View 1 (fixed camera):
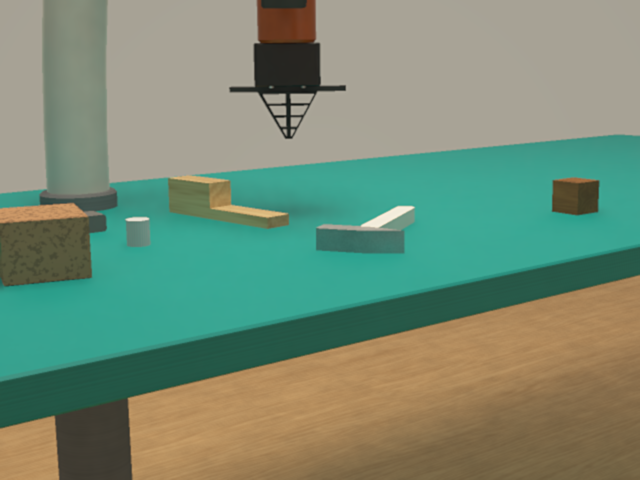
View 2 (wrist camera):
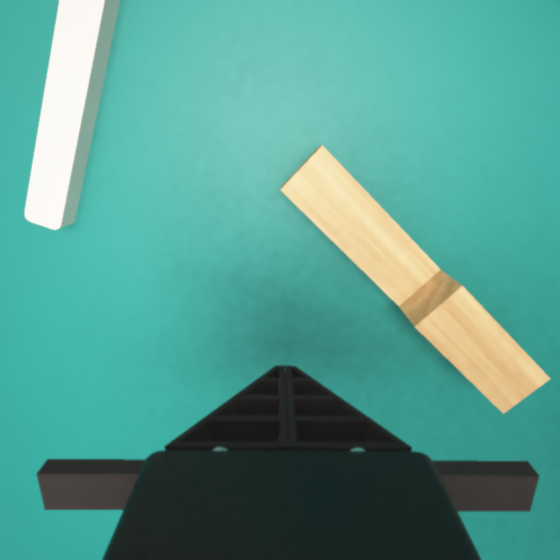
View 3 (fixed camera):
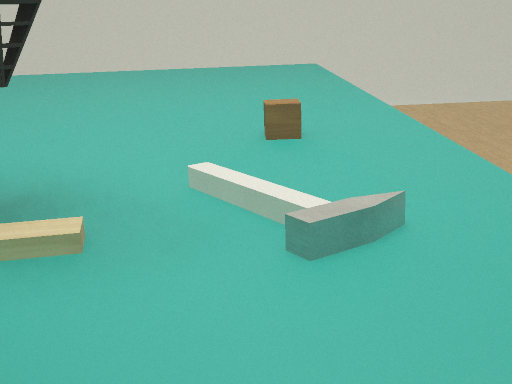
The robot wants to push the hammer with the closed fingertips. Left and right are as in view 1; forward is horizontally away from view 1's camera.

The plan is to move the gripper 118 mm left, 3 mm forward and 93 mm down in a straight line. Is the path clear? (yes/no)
no
